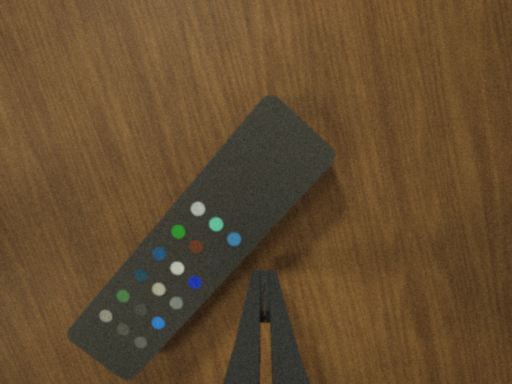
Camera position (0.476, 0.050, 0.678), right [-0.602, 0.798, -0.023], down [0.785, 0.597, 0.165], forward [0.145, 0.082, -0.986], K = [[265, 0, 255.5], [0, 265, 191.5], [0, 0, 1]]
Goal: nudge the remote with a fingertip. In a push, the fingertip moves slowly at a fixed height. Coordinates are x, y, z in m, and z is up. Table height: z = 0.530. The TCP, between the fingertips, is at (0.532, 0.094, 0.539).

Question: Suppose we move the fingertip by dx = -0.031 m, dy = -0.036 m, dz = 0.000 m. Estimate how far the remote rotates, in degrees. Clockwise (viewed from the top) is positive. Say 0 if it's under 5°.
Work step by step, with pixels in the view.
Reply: The push goes from (264, 275) to (244, 193).
In the view, it goes mostly up.
The center of mass is at (196, 245).
The push's line passes right of the center of mass.
Pushing up, right of the center of mass, turns it counterclockwise.
Answer: -18
